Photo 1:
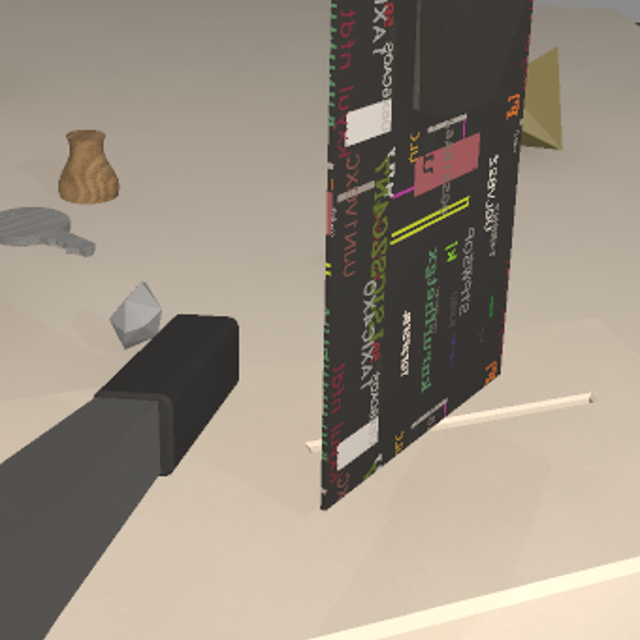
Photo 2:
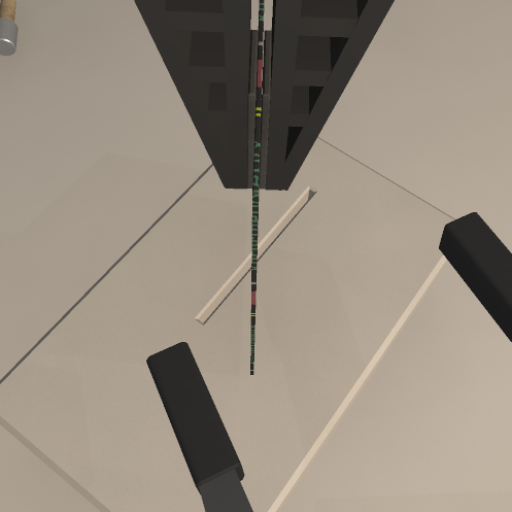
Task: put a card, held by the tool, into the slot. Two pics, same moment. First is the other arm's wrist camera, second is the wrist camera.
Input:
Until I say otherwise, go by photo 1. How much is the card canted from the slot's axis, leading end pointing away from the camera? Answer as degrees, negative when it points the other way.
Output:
-1

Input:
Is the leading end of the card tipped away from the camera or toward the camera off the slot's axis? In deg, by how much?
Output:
1° toward

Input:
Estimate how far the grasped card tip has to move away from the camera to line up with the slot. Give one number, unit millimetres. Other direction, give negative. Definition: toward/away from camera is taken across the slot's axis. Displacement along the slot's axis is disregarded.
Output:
9

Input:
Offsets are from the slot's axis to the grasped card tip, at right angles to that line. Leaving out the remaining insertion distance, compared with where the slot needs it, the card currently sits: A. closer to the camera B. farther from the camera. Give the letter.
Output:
A

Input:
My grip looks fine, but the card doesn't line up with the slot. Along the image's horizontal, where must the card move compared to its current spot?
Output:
To the right of it.

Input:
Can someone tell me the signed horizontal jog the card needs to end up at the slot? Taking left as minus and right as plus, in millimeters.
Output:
+7 mm

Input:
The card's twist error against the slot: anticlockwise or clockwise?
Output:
The twist error is anticlockwise.

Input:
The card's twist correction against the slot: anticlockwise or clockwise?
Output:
The twist correction is clockwise.
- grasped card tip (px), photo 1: [420, 435]
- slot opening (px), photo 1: [460, 420]
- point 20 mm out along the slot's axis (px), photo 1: [468, 322]
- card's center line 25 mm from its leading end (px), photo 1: [428, 304]
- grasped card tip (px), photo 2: [254, 282]
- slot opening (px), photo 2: [259, 250]
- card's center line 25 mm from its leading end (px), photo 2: [255, 238]
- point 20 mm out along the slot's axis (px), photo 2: [261, 215]
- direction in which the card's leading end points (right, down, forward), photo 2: [-0.04, 0.49, 0.87]
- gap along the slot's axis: 2 mm
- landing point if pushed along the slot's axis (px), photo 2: [254, 285]
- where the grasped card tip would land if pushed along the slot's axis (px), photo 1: [419, 446]

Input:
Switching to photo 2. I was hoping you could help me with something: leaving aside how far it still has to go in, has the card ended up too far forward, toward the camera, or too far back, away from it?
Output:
forward

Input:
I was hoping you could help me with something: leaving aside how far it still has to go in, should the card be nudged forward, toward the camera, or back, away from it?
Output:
back

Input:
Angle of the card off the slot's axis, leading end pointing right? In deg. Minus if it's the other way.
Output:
1

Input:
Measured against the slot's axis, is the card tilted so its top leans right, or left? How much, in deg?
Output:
1° left
